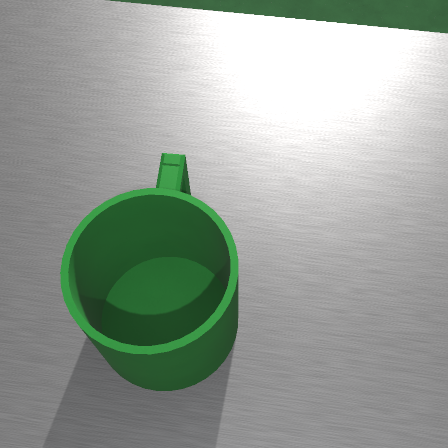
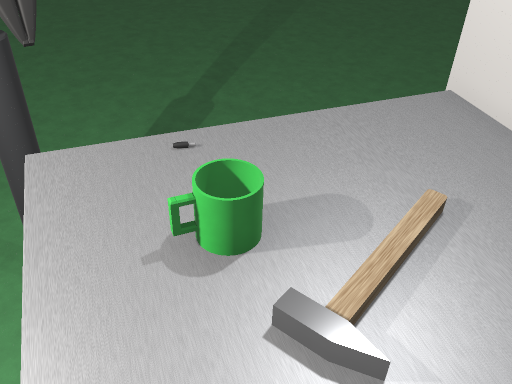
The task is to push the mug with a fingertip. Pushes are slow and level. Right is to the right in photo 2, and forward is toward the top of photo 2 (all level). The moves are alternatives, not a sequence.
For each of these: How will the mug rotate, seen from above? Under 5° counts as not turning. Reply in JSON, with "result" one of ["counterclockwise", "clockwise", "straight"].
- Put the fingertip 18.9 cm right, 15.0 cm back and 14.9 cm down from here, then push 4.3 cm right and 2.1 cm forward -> {"result": "clockwise"}
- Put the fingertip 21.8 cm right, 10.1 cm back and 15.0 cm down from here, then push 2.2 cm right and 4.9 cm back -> {"result": "straight"}
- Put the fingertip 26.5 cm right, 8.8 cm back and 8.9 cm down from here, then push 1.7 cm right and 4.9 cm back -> {"result": "clockwise"}
